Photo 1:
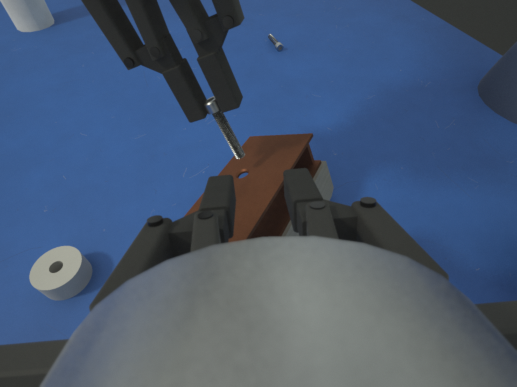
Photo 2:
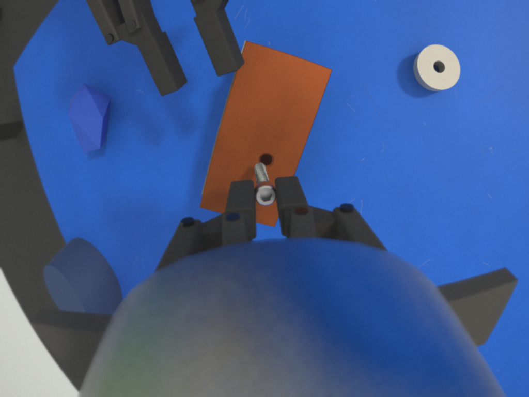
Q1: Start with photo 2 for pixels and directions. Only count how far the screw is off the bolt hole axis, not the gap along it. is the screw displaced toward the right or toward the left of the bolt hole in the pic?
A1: toward the left
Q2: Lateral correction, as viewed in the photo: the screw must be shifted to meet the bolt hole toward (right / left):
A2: Right
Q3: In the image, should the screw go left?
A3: No
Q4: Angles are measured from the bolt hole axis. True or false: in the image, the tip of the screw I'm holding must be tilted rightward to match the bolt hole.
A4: True
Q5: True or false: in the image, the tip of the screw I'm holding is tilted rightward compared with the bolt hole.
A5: False
